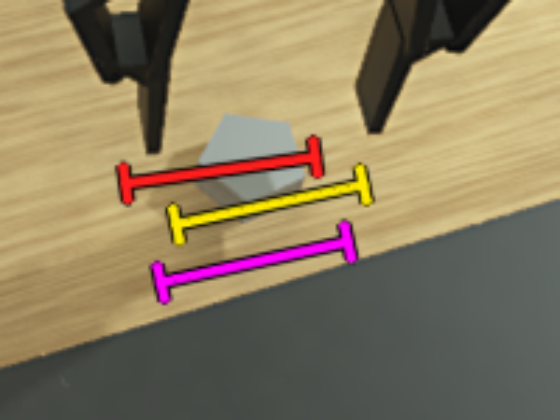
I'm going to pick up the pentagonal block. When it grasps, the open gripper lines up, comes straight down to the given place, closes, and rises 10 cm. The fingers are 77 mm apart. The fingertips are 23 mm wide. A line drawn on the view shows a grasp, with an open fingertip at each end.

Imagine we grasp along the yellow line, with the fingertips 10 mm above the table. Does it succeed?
Yes.
